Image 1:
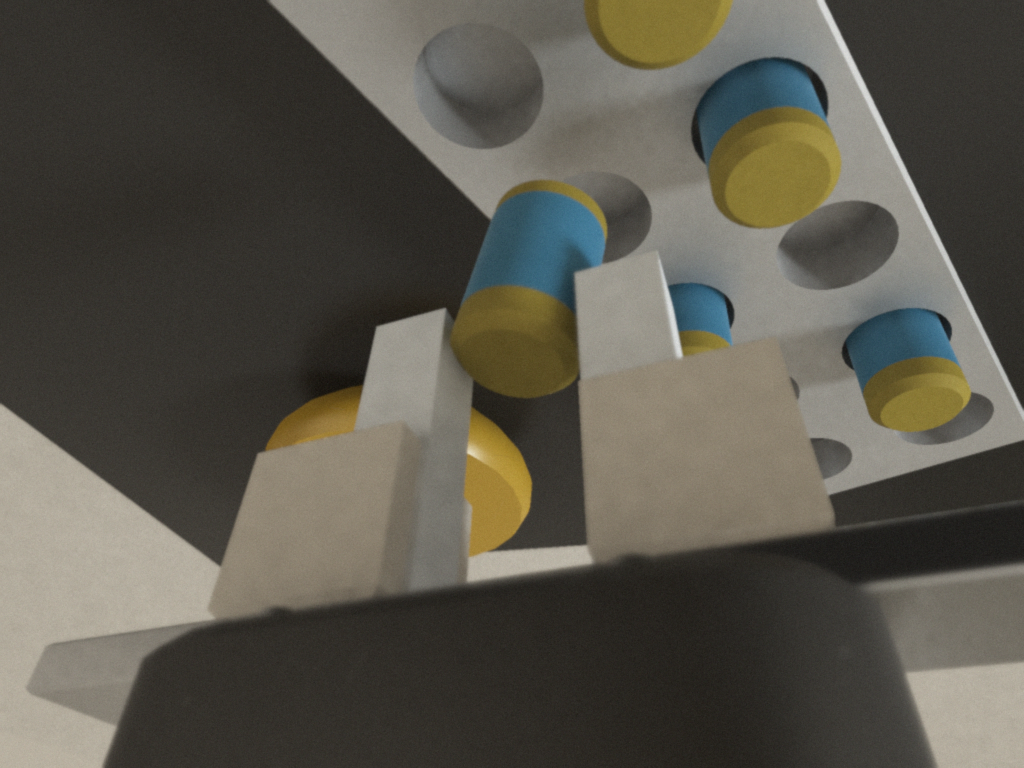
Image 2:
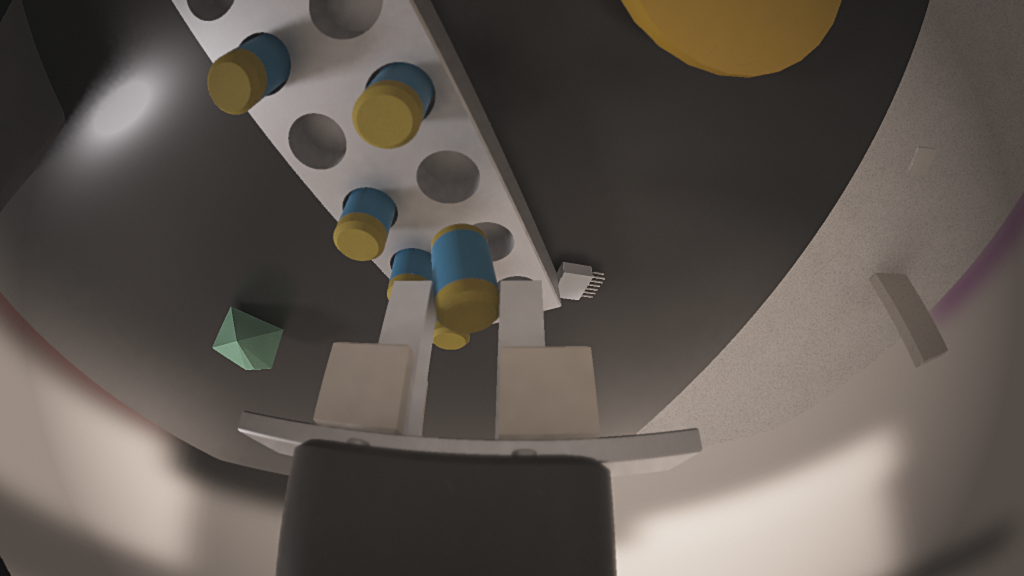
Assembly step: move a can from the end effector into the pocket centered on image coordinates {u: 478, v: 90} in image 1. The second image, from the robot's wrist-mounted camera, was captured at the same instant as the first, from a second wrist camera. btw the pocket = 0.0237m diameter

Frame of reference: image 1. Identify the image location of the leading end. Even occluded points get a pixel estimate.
[552, 220]
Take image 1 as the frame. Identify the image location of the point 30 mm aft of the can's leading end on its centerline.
[516, 347]
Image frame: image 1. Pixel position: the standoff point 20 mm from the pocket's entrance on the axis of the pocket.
[464, 151]
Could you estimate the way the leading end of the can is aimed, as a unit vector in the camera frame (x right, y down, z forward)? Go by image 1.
[0.22, -0.78, 0.59]
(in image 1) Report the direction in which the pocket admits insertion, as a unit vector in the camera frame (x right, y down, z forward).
[0.08, -0.76, 0.65]
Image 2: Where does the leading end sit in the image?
[458, 241]
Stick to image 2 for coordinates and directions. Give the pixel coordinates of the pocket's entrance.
[486, 243]
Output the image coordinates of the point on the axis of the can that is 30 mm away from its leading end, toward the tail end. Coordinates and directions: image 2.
[468, 308]
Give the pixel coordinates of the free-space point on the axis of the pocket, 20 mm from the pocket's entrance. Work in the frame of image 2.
[486, 278]
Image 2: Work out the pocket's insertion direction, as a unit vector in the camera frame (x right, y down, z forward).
[-0.06, -0.77, 0.63]
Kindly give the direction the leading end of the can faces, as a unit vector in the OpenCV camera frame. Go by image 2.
[-0.21, -0.75, 0.62]
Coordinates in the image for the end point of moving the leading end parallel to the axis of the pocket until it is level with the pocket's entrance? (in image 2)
[461, 210]
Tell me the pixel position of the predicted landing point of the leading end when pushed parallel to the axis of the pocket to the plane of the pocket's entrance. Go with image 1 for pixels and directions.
[555, 163]
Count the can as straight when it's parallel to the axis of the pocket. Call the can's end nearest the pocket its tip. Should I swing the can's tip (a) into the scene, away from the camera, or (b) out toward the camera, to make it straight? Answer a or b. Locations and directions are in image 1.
a
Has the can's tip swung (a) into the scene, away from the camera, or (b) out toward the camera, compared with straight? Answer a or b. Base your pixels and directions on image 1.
b
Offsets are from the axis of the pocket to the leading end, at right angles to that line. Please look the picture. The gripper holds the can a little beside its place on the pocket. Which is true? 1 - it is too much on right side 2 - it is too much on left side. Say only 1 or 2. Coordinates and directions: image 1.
1
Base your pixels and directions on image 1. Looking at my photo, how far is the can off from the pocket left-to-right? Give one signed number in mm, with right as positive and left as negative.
+16.2 mm
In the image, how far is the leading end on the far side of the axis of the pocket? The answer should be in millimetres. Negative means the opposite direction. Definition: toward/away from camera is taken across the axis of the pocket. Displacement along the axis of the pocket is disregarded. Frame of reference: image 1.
12.4
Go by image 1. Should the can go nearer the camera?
Yes
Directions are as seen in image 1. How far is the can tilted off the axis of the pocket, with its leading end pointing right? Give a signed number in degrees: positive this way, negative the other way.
8
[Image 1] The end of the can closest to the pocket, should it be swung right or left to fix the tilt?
It should be swung left.
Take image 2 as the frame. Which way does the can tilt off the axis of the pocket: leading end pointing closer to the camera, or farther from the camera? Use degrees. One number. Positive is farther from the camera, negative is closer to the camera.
1
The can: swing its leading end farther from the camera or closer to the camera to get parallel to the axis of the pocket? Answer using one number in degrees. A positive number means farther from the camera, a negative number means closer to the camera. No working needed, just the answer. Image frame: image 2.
-1
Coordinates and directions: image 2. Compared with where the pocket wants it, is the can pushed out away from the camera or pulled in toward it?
Pulled in
